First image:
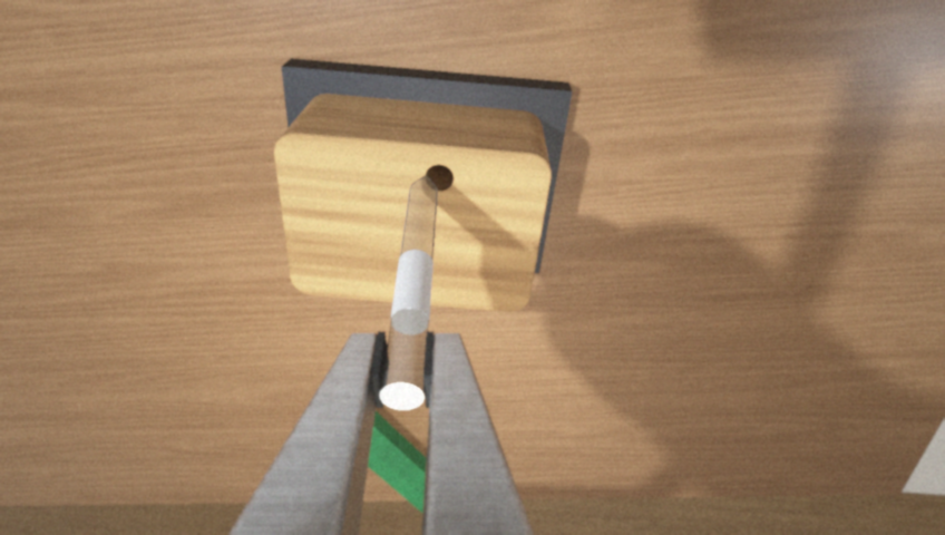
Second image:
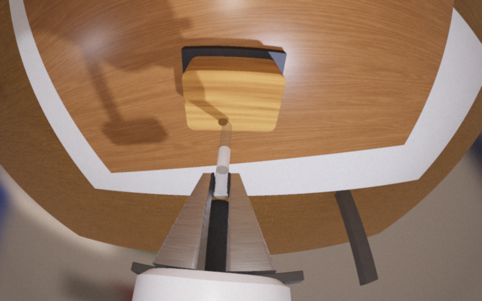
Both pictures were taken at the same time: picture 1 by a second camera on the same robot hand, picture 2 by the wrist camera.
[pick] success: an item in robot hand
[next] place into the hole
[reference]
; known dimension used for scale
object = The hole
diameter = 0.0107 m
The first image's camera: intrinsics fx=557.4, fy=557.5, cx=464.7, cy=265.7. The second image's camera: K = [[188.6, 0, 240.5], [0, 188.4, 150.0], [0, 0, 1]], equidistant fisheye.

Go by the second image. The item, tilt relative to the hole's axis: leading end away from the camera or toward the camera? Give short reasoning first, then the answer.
Leading end at (227, 122)
50 mm back along its center line: (224, 151)
If it were straight, that would be at (227, 155)
The difference has a component of 3.7 px toward the camera
At about 0.77 px/mm, that's 3.7 / 0.77 = 4.8 mm
Its tail end leans asin(4.8 / 50) = 6° that way, so its leading end points away from the camera
So: Away
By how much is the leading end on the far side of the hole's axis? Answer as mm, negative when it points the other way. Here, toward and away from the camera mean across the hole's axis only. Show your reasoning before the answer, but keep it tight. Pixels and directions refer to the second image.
The second image: leading end at (227, 122), hole at (222, 122)
The first image: leading end at (425, 178), hole at (439, 178)
Let g be the gap along the axis, d the offset away from the second image's camera, and s the offset to the right in the second image
s ≈ 5.2 mm
In the second image it looks -0.4 mm out along the axis: 0.6 g + 0.8 d - 0.02 s = -0.4
In the first image it looks 1.2 mm out along the axis: 0.44 g - 0.89 d + 0.11 s = 1.2
Solving: g = 0.3 mm, d = -0.6 mm
So: -0.6
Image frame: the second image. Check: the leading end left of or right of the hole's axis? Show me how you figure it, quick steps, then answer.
Leading end at (227, 122), hole at (222, 122)
Gap along the axis ≈ 0.3 mm
Pushed straight in, it lands at (227, 121)
Its miss has a component of 4.8 px right
Scale that way ≈ 0.91 px/mm
Offset = 4.8 / 0.91 = 5.3 mm
So: Right
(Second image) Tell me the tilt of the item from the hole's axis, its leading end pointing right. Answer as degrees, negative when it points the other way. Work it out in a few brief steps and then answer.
Leading end at (227, 122)
50 mm back along its center line: (224, 151)
If it were straight, that would be at (227, 155)
The difference has a component of 2.9 px left
At about 1.12 px/mm, that's 2.9 / 1.12 = 2.6 mm
Its tail end leans asin(2.6 / 50) = 3° that way, so its leading end points right
So: 3
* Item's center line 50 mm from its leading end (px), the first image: (415, 266)
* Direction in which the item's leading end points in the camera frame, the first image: [0.00, -0.64, 0.77]
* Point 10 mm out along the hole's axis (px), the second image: (222, 127)
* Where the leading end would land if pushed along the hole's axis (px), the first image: (425, 178)
